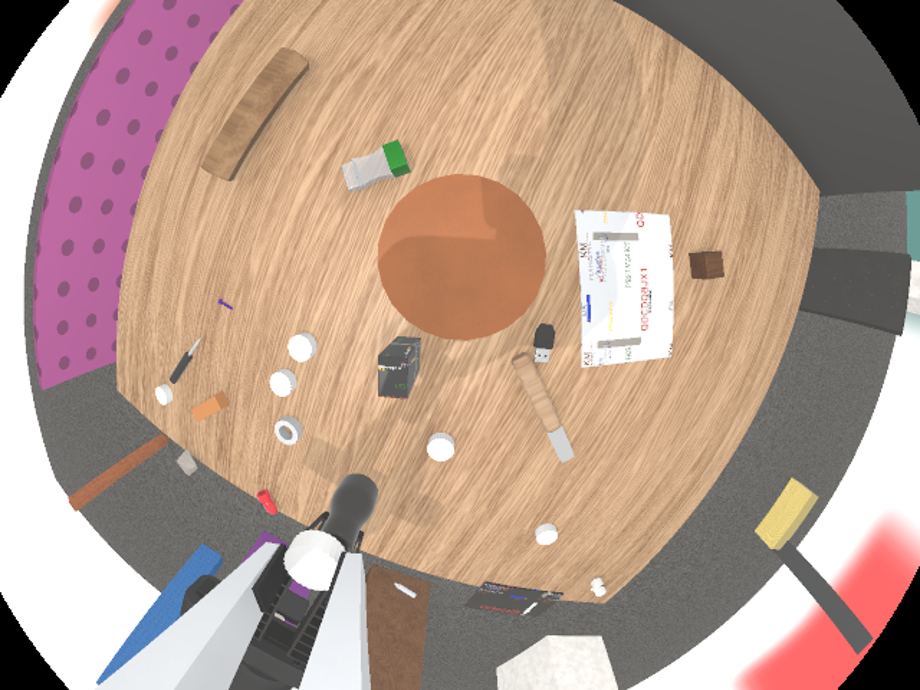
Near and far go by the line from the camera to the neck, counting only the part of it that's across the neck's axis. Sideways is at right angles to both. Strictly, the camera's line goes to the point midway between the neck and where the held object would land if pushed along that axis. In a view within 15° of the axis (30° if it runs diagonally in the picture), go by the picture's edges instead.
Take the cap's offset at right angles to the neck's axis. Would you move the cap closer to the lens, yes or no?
No
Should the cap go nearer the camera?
No
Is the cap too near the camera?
Yes
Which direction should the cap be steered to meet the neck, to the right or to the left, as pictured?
It should be steered to the right.
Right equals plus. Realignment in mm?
4.4 mm
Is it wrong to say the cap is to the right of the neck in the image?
Yes
